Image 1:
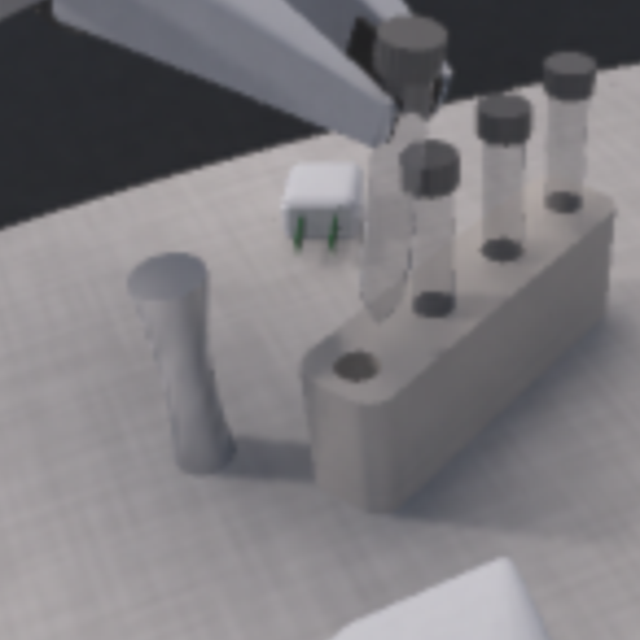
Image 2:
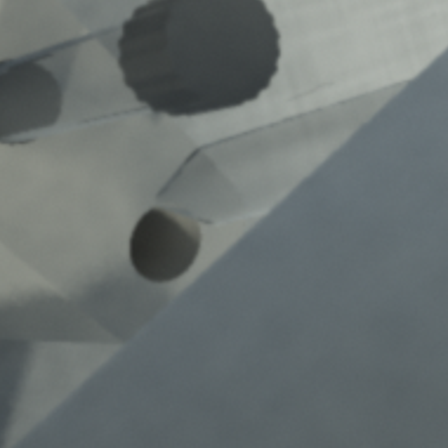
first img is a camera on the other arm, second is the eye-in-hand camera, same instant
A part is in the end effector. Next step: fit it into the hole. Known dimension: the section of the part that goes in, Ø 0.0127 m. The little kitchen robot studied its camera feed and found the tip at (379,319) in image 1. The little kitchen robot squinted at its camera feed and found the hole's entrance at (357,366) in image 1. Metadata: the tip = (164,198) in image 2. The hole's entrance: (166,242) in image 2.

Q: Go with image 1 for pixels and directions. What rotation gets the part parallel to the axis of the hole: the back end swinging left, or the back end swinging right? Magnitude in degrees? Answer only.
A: Left, 7 deg

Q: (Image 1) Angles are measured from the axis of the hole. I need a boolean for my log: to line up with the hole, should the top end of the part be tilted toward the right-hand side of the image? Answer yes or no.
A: no

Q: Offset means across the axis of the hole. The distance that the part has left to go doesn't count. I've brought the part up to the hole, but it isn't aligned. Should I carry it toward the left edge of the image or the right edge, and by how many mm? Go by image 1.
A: The left edge, 7.0 mm

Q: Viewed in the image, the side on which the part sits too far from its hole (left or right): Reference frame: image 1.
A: Right

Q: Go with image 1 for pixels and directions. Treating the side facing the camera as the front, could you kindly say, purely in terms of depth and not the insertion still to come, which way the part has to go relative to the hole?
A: Toward the front

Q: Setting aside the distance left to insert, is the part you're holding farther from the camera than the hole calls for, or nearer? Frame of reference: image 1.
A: Farther

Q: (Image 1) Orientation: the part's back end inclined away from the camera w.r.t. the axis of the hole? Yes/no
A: No

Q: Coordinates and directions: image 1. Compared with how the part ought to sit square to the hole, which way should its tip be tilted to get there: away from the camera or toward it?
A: Toward it
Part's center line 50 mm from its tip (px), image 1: (394,179)
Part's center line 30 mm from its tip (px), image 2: (304,157)
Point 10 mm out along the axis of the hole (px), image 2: (201,239)
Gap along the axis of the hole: 10.4 mm
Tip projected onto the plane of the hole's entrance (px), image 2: (128,203)
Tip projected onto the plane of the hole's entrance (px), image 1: (381,348)

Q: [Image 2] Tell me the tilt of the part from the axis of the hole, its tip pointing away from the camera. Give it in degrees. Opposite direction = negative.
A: -7

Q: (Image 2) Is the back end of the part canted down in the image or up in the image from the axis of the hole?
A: Up
